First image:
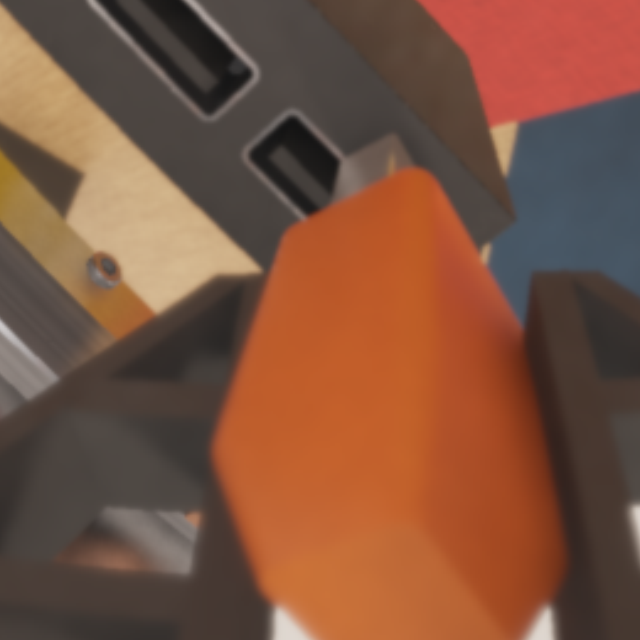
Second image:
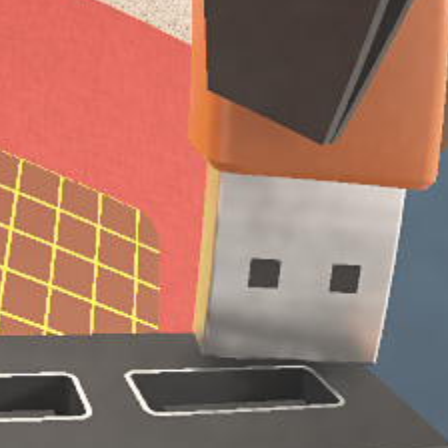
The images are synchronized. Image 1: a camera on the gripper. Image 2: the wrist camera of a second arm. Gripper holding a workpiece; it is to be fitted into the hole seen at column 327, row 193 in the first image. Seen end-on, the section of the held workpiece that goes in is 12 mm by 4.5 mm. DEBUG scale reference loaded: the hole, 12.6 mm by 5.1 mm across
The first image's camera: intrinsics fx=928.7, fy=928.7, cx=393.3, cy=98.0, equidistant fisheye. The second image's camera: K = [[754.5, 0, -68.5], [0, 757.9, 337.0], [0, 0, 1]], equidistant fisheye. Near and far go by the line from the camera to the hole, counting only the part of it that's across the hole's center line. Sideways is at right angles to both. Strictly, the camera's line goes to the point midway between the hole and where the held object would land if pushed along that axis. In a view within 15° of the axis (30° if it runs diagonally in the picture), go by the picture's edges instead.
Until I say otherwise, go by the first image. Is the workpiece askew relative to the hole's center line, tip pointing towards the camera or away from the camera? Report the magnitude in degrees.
away, 0.6 degrees

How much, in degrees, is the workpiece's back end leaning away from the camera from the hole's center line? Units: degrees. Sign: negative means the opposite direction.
-0.6

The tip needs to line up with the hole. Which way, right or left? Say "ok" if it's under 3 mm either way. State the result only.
left

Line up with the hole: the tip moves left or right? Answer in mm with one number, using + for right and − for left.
-6

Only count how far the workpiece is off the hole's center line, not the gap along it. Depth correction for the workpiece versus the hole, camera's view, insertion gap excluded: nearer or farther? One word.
nearer

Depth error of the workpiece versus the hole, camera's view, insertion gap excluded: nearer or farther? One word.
farther

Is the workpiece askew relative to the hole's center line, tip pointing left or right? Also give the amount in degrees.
right, 1.2 degrees

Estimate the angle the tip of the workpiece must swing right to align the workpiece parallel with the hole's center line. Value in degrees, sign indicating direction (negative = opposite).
-1.2

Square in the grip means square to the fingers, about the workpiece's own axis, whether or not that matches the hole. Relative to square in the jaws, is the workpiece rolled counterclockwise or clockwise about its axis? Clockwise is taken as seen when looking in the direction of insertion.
counterclockwise

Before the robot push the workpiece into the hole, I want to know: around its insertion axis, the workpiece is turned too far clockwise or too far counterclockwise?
Too far clockwise

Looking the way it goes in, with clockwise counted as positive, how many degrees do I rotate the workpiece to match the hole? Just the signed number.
-12.8

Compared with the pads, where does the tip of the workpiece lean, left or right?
right

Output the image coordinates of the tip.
[408, 214]

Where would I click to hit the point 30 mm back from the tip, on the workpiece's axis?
[399, 474]

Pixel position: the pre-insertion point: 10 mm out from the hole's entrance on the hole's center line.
[316, 252]

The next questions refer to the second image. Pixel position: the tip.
[283, 347]

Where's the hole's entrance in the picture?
[236, 389]

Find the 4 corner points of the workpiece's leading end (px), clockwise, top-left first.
[191, 329], [355, 338], [376, 366], [200, 357]

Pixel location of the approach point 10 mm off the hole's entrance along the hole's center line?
[261, 226]

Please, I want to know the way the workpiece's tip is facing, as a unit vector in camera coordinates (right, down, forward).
[0.03, 0.92, 0.40]

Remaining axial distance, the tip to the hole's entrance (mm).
1 mm

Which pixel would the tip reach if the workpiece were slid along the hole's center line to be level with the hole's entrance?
[280, 361]

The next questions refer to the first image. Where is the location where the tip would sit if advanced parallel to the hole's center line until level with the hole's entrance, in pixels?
[408, 208]
